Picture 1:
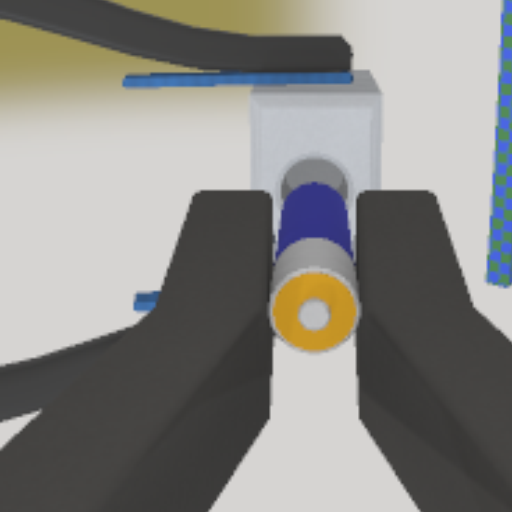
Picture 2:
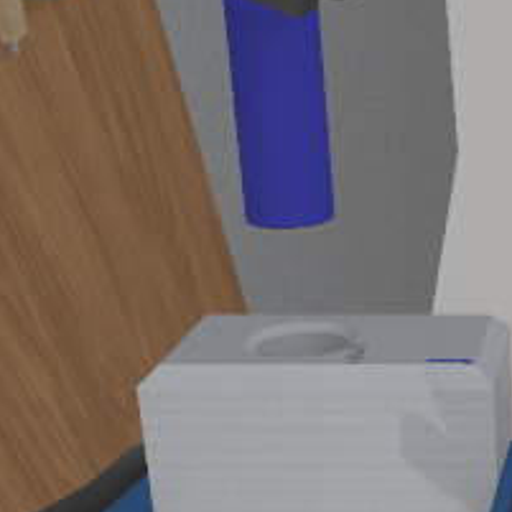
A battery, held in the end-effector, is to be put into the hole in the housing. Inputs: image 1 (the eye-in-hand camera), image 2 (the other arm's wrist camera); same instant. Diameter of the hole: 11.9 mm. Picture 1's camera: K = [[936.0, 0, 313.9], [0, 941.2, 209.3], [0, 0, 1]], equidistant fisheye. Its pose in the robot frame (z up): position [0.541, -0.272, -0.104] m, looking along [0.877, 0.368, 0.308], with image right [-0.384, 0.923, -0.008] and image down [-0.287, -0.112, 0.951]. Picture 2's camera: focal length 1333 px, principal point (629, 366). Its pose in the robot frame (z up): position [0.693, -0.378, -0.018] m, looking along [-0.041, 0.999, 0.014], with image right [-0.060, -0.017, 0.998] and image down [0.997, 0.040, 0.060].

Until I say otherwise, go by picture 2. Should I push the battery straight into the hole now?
Yes. It's lined up and straight, so slide it straight in.
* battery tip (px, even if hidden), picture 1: (314, 214)
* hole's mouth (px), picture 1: (314, 192)
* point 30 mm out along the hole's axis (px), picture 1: (314, 240)
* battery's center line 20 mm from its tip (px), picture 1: (314, 251)
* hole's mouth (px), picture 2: (301, 339)
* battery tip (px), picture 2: (290, 220)
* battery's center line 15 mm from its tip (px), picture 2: (279, 94)
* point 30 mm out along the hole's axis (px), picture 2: (279, 96)
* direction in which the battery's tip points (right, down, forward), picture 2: [0.00, 0.94, 0.35]
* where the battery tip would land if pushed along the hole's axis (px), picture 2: (301, 339)
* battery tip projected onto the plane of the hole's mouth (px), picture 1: (314, 192)
